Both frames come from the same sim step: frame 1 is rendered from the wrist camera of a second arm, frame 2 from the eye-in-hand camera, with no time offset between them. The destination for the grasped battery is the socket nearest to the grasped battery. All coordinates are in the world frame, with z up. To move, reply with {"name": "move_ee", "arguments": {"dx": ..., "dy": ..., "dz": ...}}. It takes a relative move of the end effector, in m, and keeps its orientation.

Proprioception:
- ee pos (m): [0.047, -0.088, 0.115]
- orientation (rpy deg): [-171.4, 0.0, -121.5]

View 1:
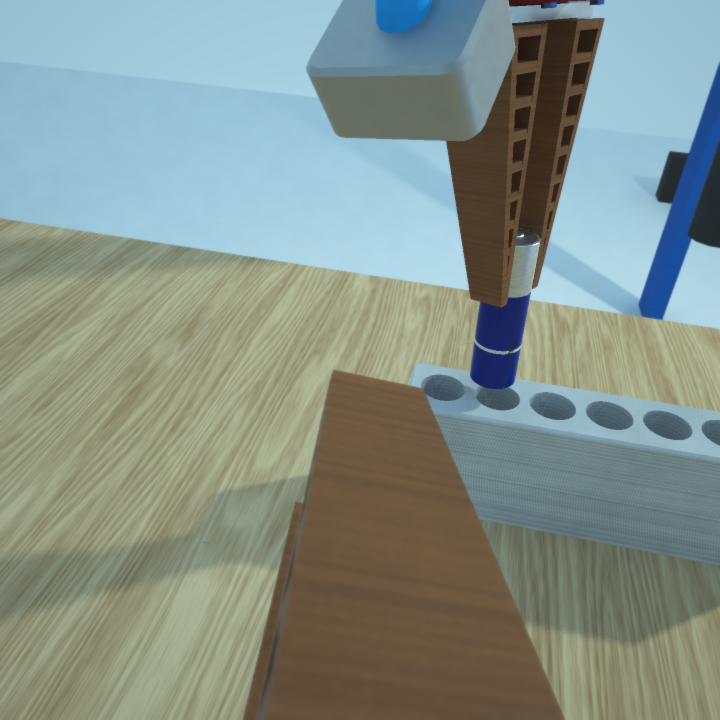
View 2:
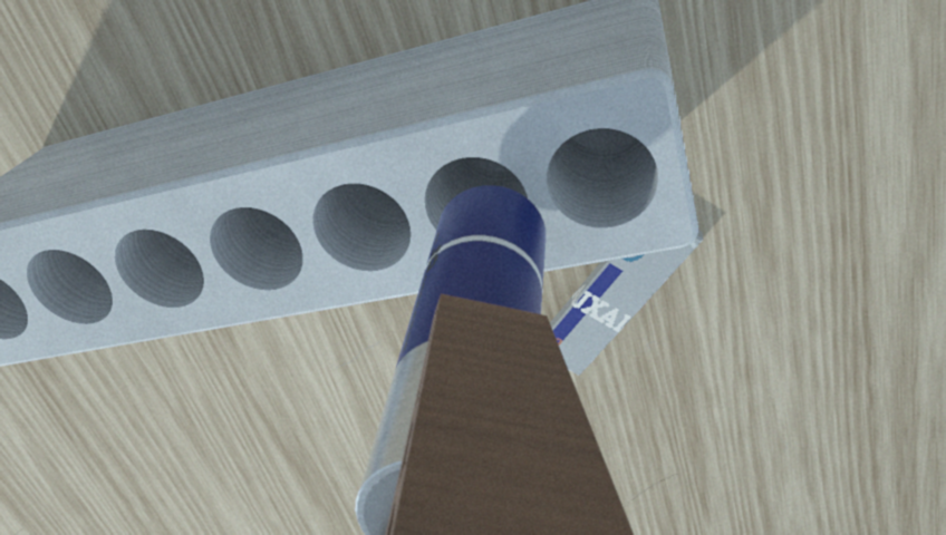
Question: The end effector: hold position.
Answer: {"name": "move_ee", "arguments": {"dx": 0.000, "dy": 0.000, "dz": 0.000}}

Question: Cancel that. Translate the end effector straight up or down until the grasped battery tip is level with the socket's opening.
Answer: {"name": "move_ee", "arguments": {"dx": 0.000, "dy": 0.000, "dz": -0.009}}
